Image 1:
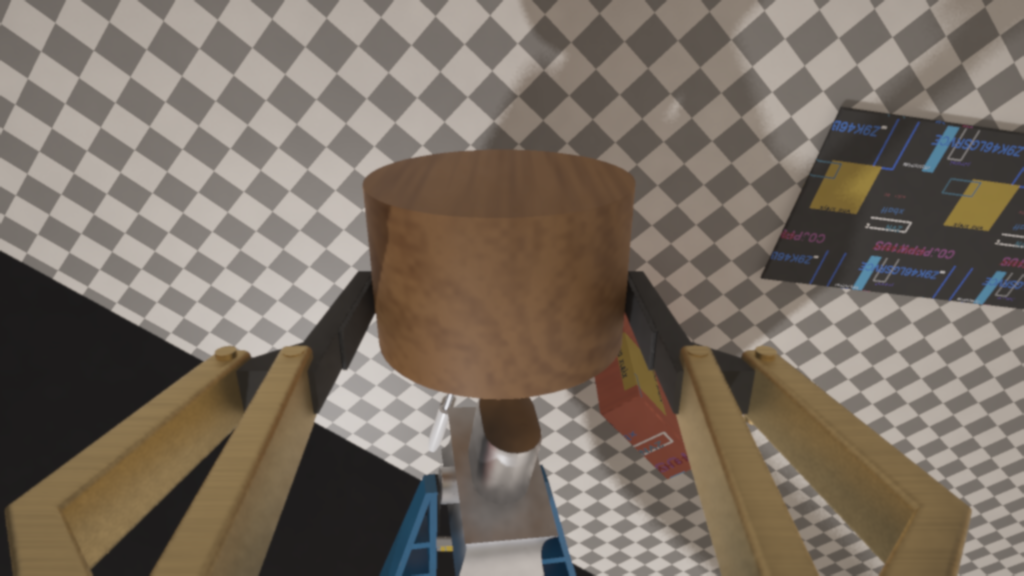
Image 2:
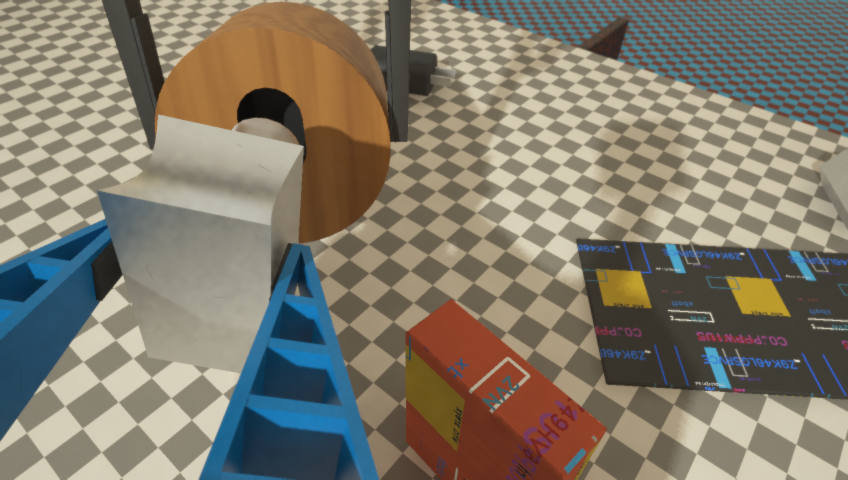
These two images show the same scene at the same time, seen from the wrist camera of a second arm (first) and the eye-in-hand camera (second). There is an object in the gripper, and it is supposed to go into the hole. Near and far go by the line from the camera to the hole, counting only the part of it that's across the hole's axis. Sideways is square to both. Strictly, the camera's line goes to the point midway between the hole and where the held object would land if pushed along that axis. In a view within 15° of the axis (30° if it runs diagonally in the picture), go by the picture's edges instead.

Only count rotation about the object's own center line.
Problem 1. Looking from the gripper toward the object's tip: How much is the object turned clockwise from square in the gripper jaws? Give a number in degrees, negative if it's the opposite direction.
0
